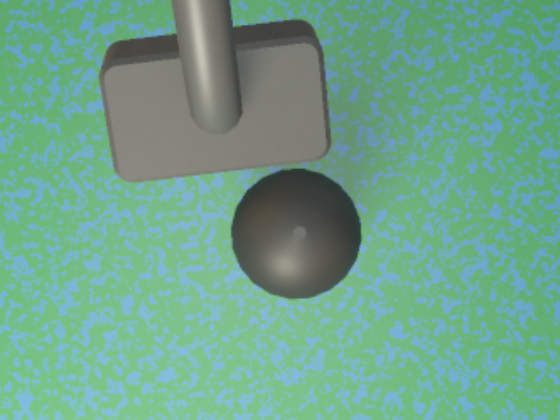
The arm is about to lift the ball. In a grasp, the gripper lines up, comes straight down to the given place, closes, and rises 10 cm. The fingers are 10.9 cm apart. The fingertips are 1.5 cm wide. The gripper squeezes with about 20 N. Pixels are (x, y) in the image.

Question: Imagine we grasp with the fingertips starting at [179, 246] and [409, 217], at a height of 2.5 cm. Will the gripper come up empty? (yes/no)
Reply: no
